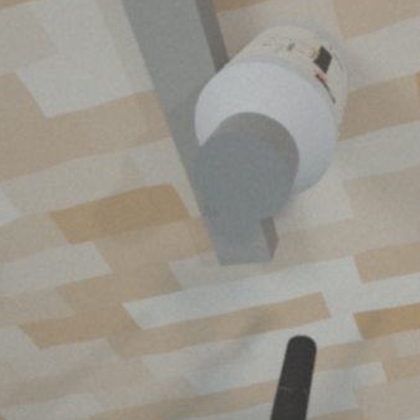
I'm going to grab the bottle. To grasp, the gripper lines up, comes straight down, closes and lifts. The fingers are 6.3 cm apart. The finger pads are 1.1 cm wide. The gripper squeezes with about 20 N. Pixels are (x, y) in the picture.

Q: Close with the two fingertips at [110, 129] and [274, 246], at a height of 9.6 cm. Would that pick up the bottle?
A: No.
